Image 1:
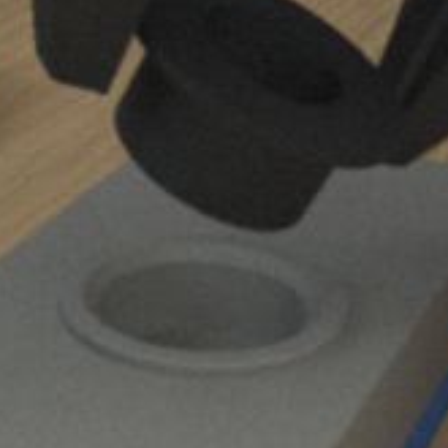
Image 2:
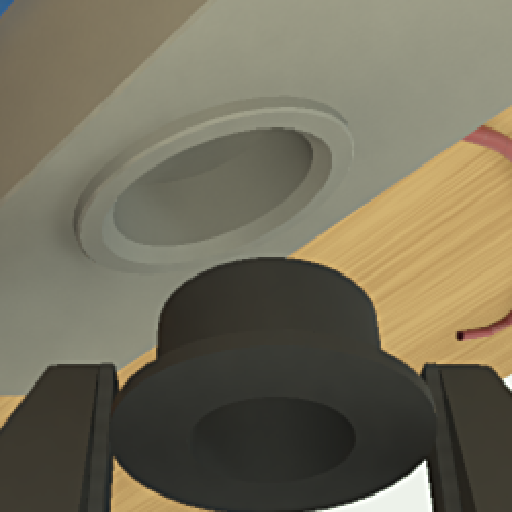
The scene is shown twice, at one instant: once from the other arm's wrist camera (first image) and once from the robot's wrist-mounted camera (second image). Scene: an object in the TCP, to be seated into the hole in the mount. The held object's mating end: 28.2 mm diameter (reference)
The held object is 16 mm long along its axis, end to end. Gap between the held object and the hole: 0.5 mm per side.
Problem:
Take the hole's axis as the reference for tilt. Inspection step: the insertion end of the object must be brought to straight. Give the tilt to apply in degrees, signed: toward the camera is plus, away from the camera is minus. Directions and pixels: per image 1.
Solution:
9°
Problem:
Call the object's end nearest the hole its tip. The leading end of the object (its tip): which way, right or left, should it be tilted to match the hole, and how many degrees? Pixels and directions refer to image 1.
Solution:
Right, 25°
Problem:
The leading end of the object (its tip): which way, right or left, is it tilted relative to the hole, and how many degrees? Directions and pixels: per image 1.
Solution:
Left, 25°
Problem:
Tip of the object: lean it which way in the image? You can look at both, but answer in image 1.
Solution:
Right
